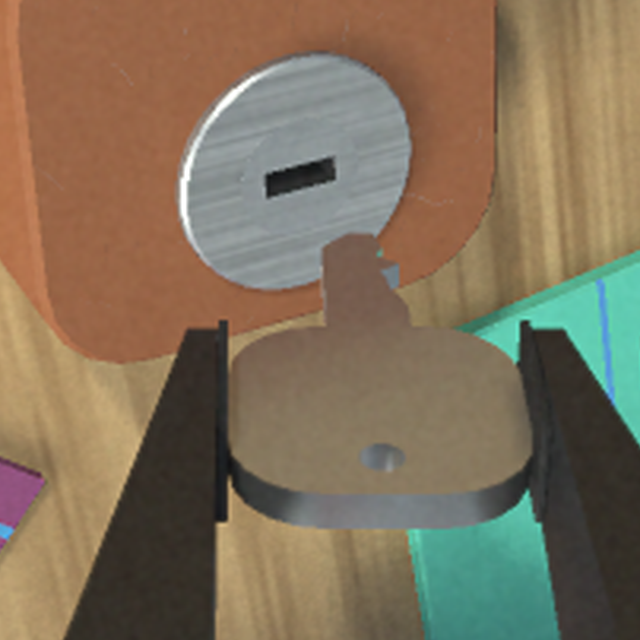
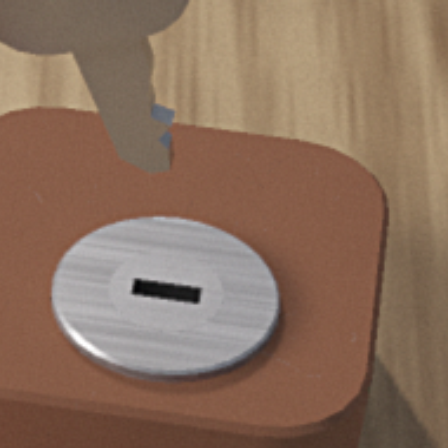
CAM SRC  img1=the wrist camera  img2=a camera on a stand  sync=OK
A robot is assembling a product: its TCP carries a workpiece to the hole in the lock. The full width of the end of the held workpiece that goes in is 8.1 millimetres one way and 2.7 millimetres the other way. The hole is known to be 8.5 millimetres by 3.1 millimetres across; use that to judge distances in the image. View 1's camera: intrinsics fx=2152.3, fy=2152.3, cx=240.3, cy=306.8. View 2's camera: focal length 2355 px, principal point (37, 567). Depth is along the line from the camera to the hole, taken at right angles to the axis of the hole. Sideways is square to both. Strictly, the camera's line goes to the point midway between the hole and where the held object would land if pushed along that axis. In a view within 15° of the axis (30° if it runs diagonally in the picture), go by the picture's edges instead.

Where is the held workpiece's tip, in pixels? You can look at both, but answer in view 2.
(162, 164)
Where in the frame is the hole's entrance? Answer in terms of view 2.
(166, 291)
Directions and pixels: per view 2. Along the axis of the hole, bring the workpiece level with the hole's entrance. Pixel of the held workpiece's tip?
(150, 281)
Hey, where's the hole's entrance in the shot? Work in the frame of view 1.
(300, 177)
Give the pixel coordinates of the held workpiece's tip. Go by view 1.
(359, 244)
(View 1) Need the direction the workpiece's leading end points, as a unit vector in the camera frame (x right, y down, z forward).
[0.00, -0.52, 0.85]
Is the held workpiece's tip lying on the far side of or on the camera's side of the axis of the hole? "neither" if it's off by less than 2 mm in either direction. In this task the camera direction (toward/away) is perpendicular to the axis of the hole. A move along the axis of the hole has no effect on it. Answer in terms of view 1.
camera's side
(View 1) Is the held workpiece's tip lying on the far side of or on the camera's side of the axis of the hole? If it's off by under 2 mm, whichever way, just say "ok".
camera's side
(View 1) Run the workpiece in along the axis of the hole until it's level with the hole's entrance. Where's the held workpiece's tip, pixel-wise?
(281, 170)
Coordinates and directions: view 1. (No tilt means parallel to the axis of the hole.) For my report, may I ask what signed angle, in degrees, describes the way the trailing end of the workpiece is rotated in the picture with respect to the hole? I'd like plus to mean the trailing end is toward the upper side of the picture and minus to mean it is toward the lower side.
-19°
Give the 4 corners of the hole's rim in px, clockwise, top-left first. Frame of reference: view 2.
(133, 278), (202, 287), (199, 304), (130, 294)
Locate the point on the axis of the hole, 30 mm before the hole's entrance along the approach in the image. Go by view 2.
(188, 95)
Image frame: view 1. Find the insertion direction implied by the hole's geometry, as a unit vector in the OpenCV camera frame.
[-0.41, -0.46, 0.79]
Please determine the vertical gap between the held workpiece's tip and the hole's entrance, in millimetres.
18 mm
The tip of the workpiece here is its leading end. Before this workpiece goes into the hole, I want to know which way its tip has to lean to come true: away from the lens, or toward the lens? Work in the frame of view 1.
Toward the lens
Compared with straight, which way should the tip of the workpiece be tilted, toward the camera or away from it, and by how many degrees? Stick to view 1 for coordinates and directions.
Toward the camera, 16°
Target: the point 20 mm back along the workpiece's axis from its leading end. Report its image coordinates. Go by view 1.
(369, 349)
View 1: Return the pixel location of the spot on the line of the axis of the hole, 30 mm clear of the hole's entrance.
(433, 302)
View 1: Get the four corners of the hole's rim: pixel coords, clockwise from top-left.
(264, 173), (334, 155), (335, 180), (265, 198)
